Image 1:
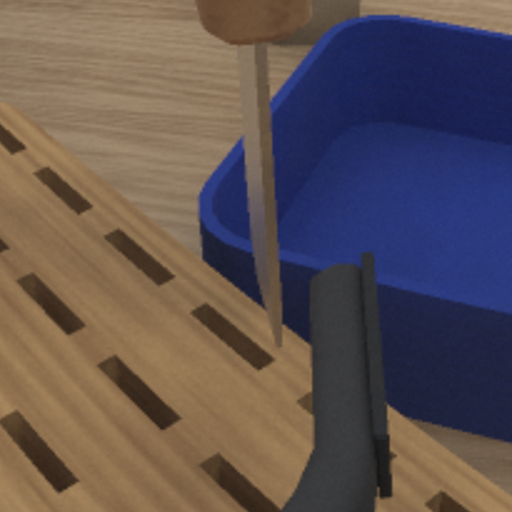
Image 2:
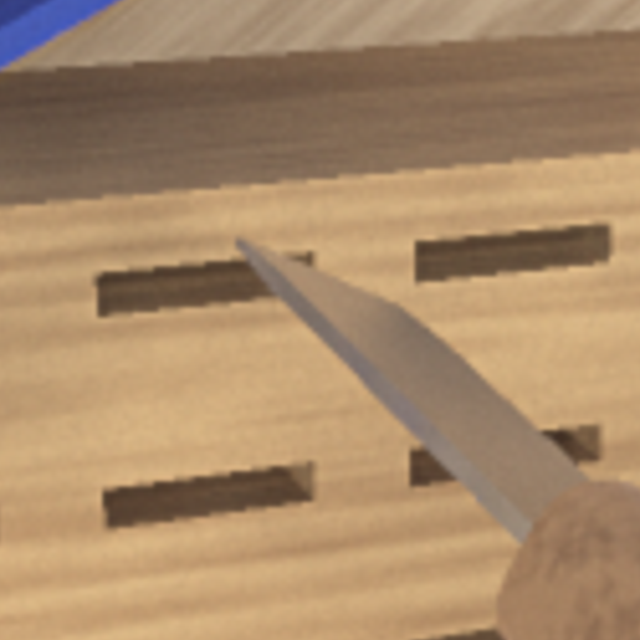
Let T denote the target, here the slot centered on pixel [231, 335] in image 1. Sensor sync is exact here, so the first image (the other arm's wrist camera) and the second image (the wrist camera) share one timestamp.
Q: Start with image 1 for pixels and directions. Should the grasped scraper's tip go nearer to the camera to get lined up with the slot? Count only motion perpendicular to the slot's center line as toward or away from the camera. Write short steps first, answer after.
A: Image 1: tip at (269, 311), slot at (231, 335)
Image 2: tip at (318, 275), slot at (207, 284)
Let g be the gap along the axis, d the offset away from image 1's camera, and s the offset to the right in image 1
s ≈ 5.7 mm
In image 1 it looks 3.0 mm out along the axis: 0.72 g + 0.7 d - 0.02 s = 3.0
In image 2 it looks 4.9 mm out along the axis: 0.45 g - 0.87 d - 0.22 s = 4.9
Solving: g = 7.5 mm, d = -3.2 mm
=> no

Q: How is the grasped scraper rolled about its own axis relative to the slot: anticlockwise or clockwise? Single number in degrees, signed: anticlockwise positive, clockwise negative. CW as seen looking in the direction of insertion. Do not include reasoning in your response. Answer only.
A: -29

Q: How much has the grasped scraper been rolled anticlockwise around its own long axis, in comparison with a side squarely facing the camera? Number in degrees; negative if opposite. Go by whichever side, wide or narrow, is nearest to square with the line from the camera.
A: 8

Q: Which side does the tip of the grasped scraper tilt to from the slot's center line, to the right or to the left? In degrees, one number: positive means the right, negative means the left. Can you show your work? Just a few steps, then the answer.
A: Tip at (269, 311)
30 mm back along its center line: (257, 144)
If it were straight, that would be at (259, 136)
The difference has a component of 3.5 px to the left
At about 8.01 px/mm, that's 3.5 / 8.01 = 0.4 mm
Its tail end leans asin(0.4 / 30) = 1° that way, so its tip points to the right
=> 1

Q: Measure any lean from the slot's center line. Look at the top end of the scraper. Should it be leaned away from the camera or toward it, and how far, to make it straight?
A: Away from the camera, 3 degrees

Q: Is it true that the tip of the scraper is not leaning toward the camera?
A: Yes
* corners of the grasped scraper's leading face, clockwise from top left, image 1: (257, 277), (261, 276), (281, 347), (276, 348)
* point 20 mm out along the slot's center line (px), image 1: (222, 231)
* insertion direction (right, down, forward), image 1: [-0.02, 0.84, 0.55]
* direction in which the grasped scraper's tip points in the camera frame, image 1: [-0.02, 0.80, 0.60]
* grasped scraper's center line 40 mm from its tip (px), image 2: (560, 512)
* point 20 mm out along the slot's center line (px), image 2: (297, 381)
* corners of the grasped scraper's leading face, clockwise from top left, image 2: (239, 235), (398, 304), (394, 312), (234, 244)
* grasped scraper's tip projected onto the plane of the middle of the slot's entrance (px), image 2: (284, 242)
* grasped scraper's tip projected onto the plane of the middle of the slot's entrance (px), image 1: (271, 348)

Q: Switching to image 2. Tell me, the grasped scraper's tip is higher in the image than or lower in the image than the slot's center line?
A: higher
